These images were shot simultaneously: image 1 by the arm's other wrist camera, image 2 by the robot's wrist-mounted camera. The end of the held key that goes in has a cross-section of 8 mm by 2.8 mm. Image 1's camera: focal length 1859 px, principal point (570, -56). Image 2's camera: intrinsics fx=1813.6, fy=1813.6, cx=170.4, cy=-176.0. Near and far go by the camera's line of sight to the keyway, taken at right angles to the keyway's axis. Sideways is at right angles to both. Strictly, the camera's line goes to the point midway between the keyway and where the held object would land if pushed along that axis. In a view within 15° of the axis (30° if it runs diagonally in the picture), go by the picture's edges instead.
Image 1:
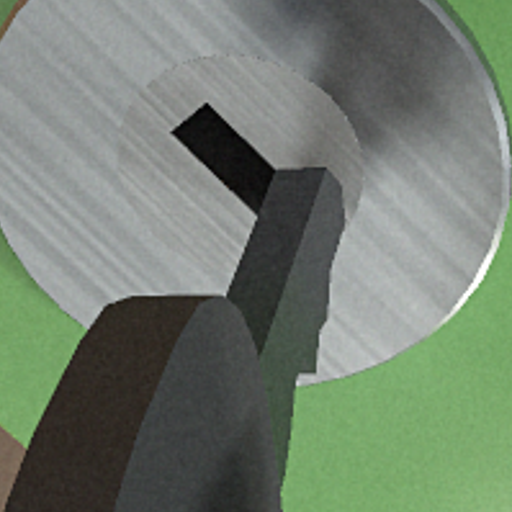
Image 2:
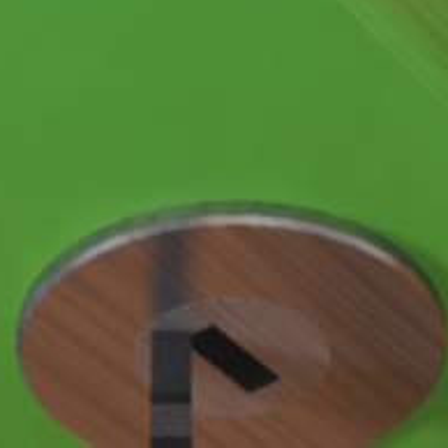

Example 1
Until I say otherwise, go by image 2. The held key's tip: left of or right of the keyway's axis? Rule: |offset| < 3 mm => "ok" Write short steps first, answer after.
Leading end at (171, 340), keyway at (231, 359)
Gap along the axis ≈ 0.1 mm
Pushed straight in, it lands at (171, 338)
Its miss has a component of 60.2 px left
Scale that way ≈ 14.25 px/mm
Offset = 60.2 / 14.25 = 4.2 mm
=> Left
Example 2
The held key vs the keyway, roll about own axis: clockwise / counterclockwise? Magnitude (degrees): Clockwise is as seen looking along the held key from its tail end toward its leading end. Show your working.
Across its leading end, its midline runs from (151, 340) to (190, 340)
Matched to the keyway, that would run from (155, 347) to (186, 333)
So it's rolled about 38° clockwise
=> 38° clockwise
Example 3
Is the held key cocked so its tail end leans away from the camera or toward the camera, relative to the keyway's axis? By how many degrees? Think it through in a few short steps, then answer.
If it were straight, the held key would be seen about 55° from end-on
It's seen about 55° from end-on
Its tail end leans 55 - 55 = 0°
=> 0°
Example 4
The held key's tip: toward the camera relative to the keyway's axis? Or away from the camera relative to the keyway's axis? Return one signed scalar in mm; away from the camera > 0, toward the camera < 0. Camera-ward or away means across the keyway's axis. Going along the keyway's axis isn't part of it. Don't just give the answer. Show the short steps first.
Image 2: leading end at (171, 340), keyway at (231, 359)
Image 1: leading end at (319, 203), keyway at (240, 166)
Let g be the gap along the axis, d the offset away from image 2's camera, and s the offset to the right in image 2
s ≈ -4.2 mm
In image 2 it looks -1.4 mm out along the axis: 0.82 g + 0.57 d + 0.01 s = -1.4
In image 1 it looks 0.2 mm out along the axis: 0.53 g - 0.74 d + 0.41 s = 0.2
Solving: g = 0.1 mm, d = -2.5 mm
=> -2.5
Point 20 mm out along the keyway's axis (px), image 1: (147, 379)
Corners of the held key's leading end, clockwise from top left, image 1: (292, 185), (341, 184), (345, 221), (297, 222)
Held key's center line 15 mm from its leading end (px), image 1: (265, 360)
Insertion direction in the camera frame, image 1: [0.05, -0.38, 0.92]
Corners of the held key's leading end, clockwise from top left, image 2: (151, 329), (190, 329), (190, 350), (151, 350)
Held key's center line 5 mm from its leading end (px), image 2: (171, 403)
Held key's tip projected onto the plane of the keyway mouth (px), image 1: (319, 202)
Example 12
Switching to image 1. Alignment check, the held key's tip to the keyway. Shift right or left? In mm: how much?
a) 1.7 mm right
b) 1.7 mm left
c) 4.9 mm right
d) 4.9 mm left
d
